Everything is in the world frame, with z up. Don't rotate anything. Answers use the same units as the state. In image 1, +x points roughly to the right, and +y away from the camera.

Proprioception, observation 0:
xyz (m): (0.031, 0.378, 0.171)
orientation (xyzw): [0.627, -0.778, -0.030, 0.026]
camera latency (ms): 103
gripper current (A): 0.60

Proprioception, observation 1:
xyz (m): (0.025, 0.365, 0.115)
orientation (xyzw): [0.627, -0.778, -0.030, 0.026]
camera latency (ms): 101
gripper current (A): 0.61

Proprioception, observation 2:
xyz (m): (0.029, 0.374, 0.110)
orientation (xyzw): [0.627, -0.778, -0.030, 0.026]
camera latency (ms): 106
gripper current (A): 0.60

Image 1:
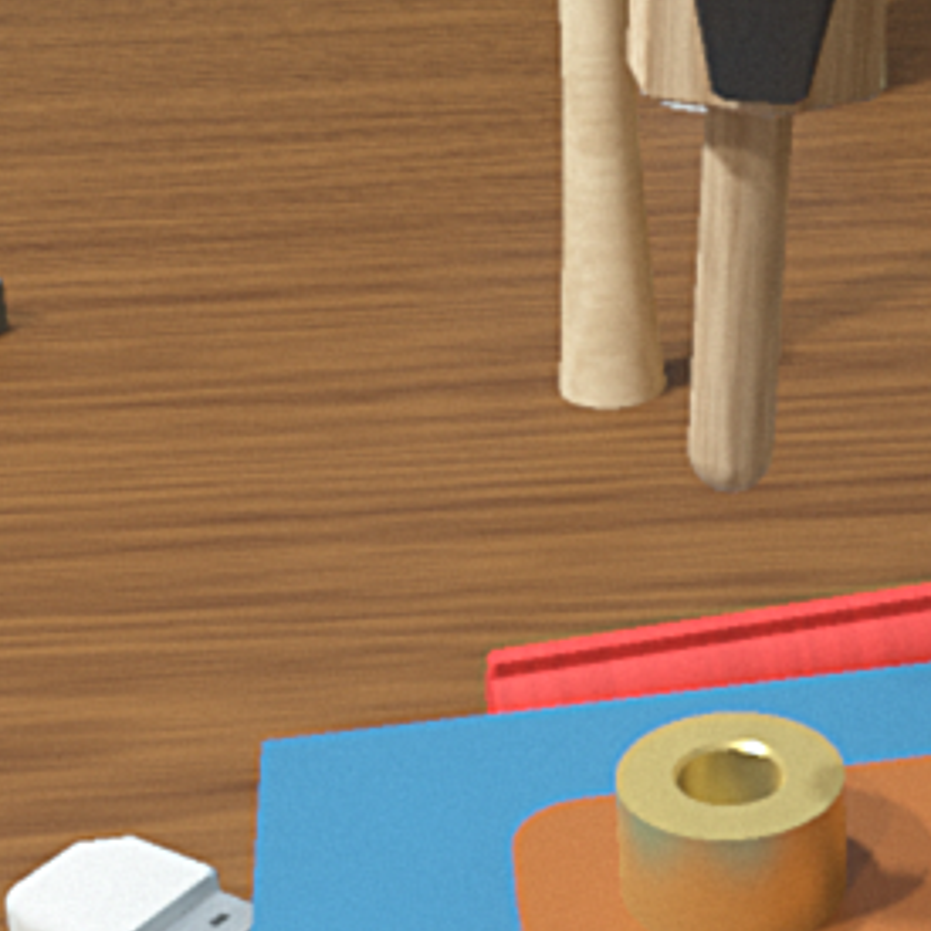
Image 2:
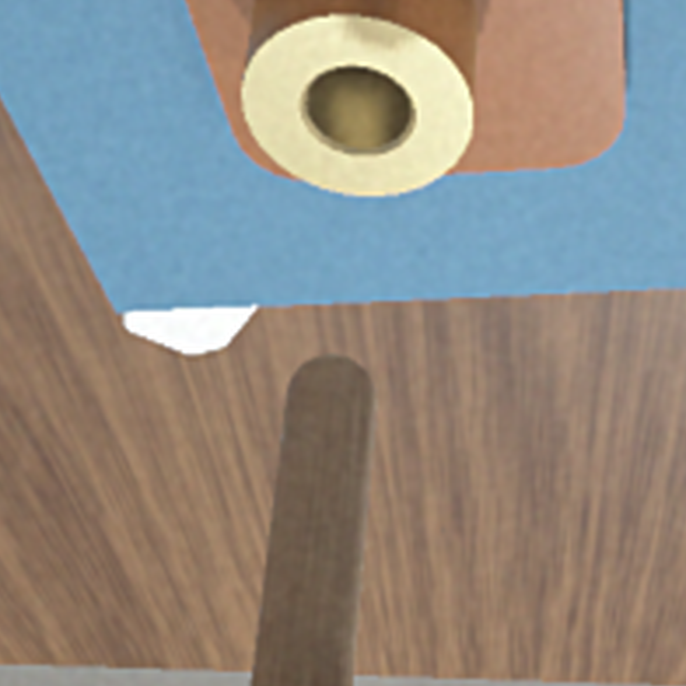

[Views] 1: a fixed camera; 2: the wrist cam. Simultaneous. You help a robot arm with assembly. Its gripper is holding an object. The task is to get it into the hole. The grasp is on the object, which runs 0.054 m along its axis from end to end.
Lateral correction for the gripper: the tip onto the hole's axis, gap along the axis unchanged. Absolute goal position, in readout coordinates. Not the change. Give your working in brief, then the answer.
Now at (0.029, 0.374, 0.110)
Move by (-0.001, 0.000, 0.000)
x: 0.029 - 0.001 = 0.028
y: 0.374 + 0.000 = 0.374
z: 0.110 + 0.000 = 0.110
Answer: (0.028, 0.374, 0.110)
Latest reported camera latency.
106 ms
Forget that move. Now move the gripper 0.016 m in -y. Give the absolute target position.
(0.029, 0.358, 0.110)
